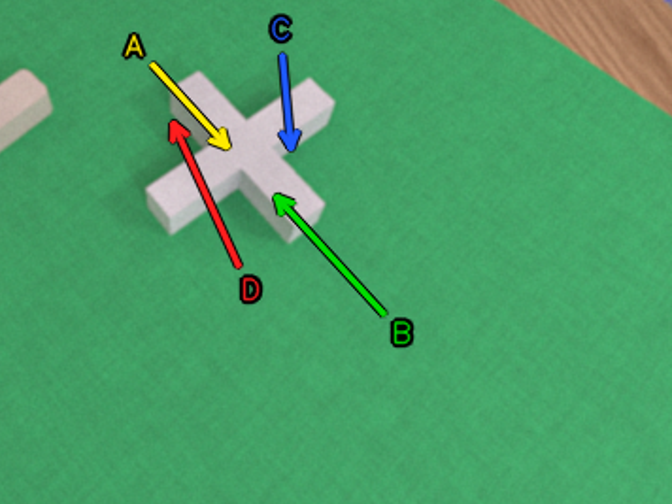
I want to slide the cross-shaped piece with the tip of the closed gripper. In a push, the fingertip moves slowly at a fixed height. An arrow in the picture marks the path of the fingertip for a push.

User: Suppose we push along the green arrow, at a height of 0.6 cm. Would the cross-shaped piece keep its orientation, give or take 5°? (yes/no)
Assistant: yes
